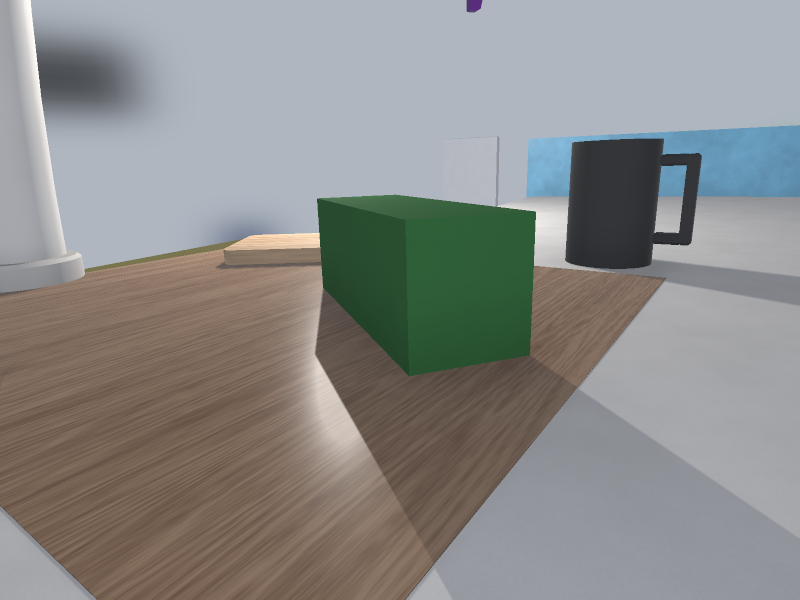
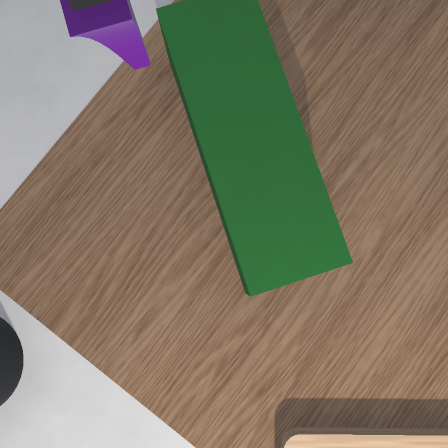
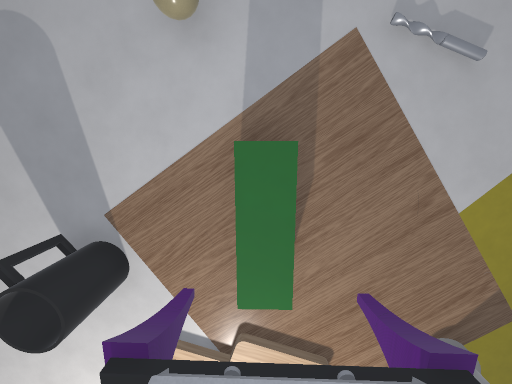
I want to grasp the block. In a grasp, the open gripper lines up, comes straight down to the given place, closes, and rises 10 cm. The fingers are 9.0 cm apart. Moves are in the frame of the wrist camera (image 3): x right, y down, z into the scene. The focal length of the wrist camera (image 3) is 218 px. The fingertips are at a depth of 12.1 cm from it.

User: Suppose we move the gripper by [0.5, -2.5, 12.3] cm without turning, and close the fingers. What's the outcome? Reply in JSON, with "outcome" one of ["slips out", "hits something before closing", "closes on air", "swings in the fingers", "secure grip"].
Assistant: {"outcome": "secure grip"}

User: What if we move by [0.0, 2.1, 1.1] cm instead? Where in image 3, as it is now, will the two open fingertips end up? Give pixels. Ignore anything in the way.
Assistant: [199, 318] and [348, 323]

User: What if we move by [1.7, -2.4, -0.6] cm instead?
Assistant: [223, 251] and [395, 255]
